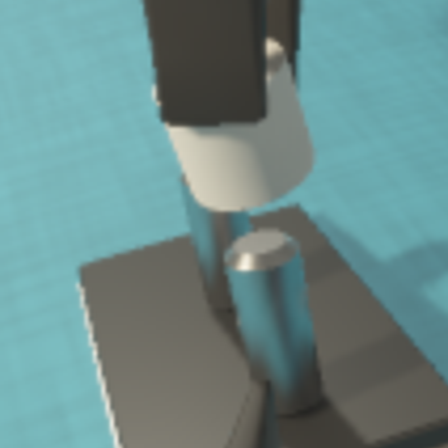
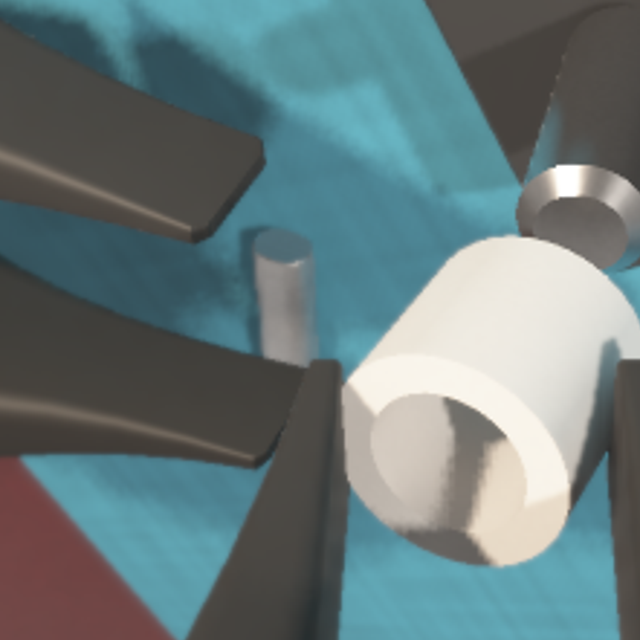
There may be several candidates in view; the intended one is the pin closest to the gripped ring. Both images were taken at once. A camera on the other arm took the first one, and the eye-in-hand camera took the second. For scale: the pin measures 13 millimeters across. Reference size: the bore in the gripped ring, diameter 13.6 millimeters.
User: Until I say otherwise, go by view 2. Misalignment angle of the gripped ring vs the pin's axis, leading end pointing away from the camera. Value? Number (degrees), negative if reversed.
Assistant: 3

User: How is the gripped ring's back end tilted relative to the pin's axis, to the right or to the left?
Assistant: Left

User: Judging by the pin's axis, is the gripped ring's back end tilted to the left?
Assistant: Yes

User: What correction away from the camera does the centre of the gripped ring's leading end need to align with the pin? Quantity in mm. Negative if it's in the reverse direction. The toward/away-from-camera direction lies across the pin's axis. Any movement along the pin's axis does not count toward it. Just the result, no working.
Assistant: -1.9

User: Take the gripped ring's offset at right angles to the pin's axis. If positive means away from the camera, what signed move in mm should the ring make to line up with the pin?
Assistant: -1.9 mm

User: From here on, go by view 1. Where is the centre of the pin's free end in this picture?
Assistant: (259, 242)

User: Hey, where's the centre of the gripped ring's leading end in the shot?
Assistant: (253, 172)

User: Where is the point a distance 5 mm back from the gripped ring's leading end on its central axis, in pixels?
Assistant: (244, 146)

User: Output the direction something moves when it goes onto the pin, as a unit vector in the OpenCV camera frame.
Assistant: [0.10, 0.82, 0.57]

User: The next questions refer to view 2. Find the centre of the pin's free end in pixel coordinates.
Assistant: (580, 234)

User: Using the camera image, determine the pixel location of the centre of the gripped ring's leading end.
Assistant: (537, 337)

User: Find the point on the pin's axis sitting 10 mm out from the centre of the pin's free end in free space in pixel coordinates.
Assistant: (562, 301)

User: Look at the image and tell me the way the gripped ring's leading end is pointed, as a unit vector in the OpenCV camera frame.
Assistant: [0.40, -0.53, 0.74]

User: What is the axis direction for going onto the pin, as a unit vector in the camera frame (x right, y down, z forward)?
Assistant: [0.20, -0.64, 0.74]

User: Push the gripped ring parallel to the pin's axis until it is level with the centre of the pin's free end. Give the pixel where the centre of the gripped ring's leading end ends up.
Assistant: (562, 245)

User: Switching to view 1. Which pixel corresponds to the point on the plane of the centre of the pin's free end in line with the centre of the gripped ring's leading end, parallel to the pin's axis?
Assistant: (267, 245)

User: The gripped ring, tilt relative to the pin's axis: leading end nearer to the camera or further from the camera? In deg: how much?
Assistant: 11° further
